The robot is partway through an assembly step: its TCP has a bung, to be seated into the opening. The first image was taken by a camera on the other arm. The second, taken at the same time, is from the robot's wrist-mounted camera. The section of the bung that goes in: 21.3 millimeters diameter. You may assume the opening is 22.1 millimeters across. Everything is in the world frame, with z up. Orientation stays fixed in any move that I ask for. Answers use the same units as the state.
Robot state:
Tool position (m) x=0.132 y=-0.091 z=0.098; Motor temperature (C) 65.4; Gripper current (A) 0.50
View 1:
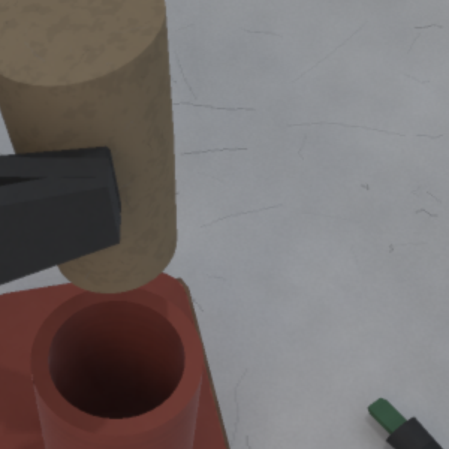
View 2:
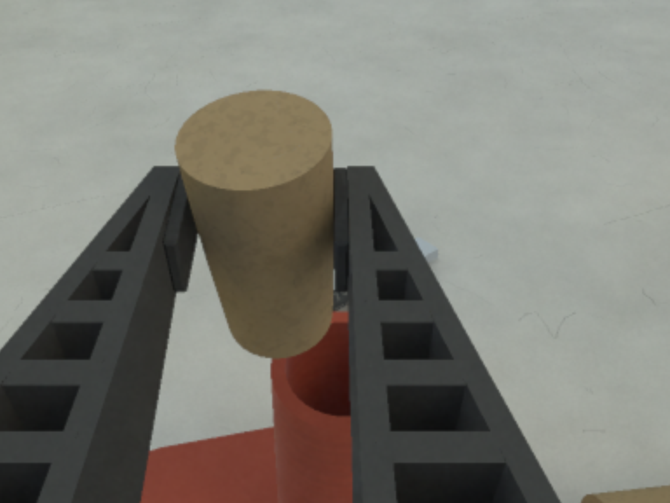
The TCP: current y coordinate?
-0.091 m
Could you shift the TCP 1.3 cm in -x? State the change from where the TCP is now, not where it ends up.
x=-0.013 y=0.000 z=0.000
